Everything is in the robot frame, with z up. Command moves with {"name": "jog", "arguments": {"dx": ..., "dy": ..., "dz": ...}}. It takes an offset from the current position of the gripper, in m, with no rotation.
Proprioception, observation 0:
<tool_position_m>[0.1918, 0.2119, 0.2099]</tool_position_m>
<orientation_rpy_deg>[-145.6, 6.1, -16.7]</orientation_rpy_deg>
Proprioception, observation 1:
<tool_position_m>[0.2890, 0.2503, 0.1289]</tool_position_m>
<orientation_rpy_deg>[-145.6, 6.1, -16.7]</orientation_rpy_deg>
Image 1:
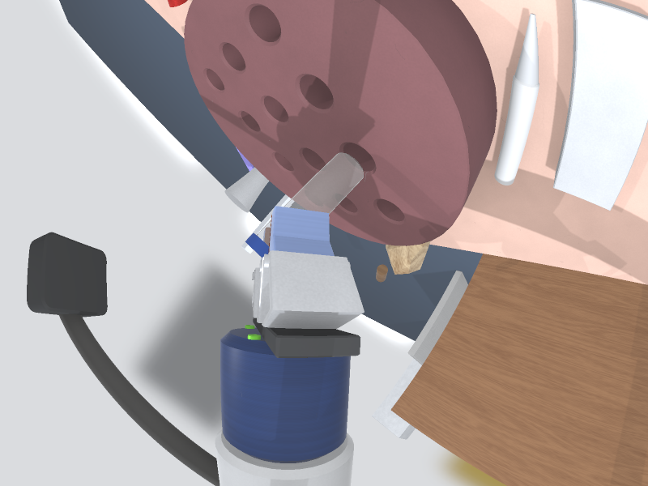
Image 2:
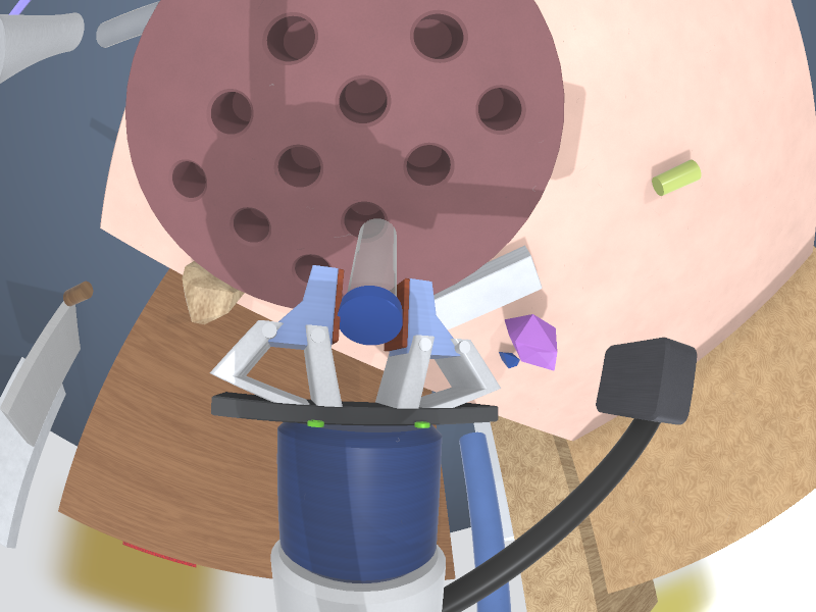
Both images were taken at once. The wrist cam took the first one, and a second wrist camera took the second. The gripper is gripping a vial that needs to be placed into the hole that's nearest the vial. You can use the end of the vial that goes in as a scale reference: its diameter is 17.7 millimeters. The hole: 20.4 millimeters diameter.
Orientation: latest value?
[-145.6, 6.1, -16.7]
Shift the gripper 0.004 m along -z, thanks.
{"name": "jog", "arguments": {"dx": 0.0000, "dy": 0.0000, "dz": -0.0040}}
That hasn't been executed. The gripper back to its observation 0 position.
{"name": "jog", "arguments": {"dx": -0.0972, "dy": -0.0384, "dz": 0.0810}}
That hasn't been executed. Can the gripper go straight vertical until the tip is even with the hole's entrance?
{"name": "jog", "arguments": {"dx": 0.0000, "dy": 0.0000, "dz": -0.0097}}
